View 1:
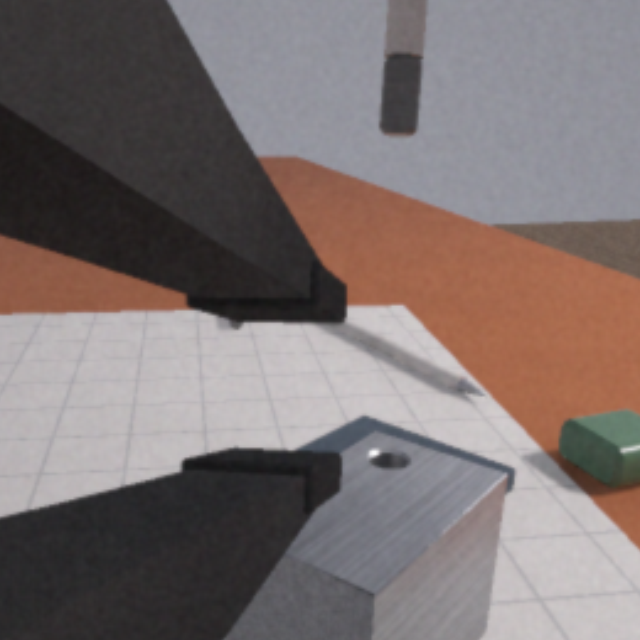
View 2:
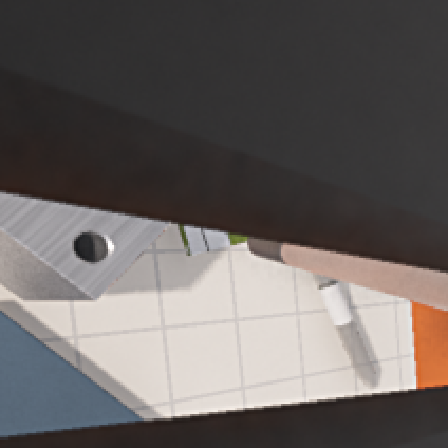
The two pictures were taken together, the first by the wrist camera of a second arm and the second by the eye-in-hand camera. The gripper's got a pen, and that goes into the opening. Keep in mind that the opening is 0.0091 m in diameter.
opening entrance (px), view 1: (388, 458)
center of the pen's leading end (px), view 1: (397, 134)
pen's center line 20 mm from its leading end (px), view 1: (405, 29)
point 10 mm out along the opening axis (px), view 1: (391, 420)
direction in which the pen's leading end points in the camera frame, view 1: [-0.05, 0.98, 0.19]
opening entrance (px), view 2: (92, 247)
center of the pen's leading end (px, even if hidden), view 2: (260, 241)
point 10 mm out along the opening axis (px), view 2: (111, 246)
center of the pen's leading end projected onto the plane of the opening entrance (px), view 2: (103, 250)
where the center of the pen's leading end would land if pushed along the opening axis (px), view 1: (377, 457)
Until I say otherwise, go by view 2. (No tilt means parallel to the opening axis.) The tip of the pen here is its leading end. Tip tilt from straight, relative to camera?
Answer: 4° away from the camera.
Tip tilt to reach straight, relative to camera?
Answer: 4° toward the camera.
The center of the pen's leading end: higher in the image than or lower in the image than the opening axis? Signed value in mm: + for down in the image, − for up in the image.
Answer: +1.0
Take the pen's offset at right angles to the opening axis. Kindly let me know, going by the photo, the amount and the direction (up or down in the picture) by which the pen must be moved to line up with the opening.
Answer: Up, 1.0 mm
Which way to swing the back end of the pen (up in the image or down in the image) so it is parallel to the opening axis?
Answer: up
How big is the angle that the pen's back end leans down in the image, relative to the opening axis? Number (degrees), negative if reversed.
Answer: +11
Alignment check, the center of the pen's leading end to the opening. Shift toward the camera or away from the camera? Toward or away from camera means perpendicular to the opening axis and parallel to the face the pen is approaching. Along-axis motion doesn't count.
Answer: toward
